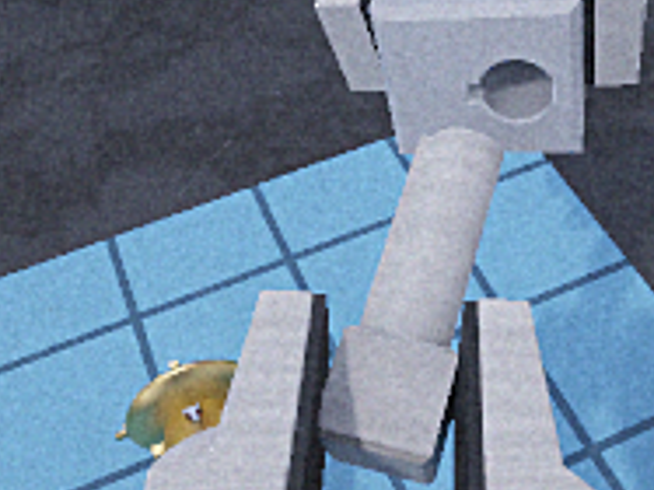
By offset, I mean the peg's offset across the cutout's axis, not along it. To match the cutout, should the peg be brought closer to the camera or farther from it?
Closer
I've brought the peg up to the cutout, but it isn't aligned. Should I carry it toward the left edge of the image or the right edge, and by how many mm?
The right edge, 5.9 mm
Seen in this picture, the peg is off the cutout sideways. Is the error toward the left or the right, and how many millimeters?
Toward the left, 5.9 mm
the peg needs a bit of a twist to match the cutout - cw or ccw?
ccw
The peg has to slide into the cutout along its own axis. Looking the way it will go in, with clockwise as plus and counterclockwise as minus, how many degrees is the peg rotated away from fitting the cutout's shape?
+9°
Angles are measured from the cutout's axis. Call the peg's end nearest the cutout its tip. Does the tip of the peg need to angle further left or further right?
Further left
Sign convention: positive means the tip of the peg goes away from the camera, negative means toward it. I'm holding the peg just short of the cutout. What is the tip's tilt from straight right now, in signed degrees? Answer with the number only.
-17
